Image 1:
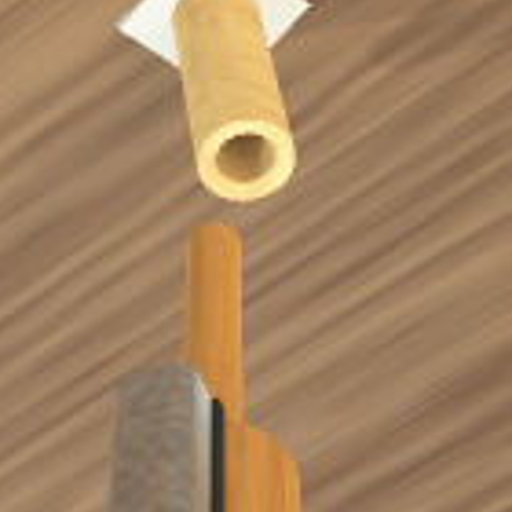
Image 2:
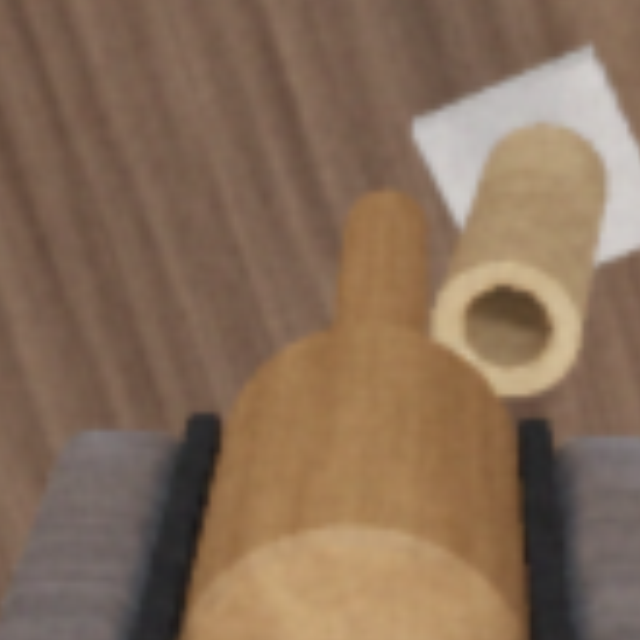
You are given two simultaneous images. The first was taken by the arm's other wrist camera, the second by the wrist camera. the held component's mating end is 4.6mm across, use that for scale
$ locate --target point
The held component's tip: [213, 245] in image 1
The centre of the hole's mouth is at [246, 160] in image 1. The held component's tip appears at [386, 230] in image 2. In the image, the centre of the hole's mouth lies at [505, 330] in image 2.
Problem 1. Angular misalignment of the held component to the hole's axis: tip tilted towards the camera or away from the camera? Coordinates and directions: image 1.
away
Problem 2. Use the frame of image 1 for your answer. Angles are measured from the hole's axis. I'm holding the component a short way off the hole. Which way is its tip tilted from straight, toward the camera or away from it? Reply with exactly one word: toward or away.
away
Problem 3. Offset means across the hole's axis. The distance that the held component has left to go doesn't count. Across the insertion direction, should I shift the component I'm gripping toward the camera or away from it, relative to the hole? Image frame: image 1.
I should shift it toward the camera.
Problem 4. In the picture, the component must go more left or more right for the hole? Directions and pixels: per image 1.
More right
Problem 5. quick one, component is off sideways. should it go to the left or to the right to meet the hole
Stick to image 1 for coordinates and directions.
to the right
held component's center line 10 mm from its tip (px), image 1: [213, 314]
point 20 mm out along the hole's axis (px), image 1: [280, 319]
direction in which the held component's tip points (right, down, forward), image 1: [0.00, -0.40, 0.92]
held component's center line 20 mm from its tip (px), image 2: [376, 365]
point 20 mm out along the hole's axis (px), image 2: [458, 504]
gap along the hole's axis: 0.05 cm
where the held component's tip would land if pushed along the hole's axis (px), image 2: [388, 226]
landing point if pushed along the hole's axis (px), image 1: [213, 241]
